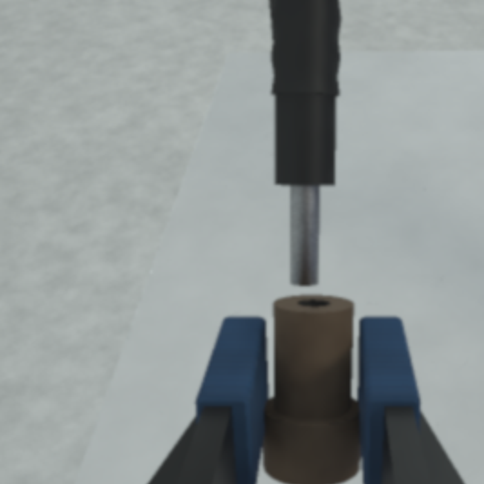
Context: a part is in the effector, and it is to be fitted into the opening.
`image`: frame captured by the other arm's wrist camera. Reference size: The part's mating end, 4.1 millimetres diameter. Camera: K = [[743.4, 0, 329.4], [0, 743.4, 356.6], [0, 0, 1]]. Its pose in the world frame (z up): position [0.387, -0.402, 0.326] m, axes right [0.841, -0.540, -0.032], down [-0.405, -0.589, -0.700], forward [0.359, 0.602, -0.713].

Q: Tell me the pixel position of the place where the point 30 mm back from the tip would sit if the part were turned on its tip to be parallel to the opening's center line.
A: [306, 57]

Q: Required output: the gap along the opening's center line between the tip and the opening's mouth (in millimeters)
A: 1.4 mm

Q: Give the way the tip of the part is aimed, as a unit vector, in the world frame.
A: [-0.31, -0.40, -0.86]

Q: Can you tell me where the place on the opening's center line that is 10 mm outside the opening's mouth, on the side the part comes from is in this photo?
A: [314, 228]

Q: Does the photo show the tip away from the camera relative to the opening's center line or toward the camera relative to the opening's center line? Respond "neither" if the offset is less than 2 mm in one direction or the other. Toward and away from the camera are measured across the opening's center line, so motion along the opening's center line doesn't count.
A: away

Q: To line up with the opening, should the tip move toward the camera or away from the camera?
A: toward

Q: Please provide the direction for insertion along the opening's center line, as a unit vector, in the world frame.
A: [-0.30, -0.38, -0.88]

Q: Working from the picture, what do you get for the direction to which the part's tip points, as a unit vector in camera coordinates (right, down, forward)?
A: [-0.02, 0.97, 0.26]

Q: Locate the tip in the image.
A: [304, 283]

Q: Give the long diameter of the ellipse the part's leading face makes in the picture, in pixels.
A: 29 px

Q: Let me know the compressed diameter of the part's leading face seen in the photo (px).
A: 5 px

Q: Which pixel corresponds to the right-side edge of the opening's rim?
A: [330, 303]

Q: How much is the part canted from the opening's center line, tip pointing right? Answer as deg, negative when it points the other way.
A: 0

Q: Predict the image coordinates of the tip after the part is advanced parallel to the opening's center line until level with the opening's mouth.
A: [304, 293]

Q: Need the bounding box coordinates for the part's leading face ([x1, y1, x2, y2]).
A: [289, 281, 318, 286]

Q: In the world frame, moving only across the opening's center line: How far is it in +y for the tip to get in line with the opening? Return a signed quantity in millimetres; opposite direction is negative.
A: -5.5

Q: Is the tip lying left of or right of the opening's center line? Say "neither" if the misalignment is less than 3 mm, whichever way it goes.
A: neither

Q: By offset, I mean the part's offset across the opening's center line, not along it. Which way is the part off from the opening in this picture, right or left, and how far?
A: Left, 1.3 mm

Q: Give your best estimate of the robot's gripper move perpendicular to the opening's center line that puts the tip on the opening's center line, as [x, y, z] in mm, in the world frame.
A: [-1.7, -5.5, 3.0]

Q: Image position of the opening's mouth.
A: [313, 303]

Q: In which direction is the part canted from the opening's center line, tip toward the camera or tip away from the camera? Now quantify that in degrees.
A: toward, 2°
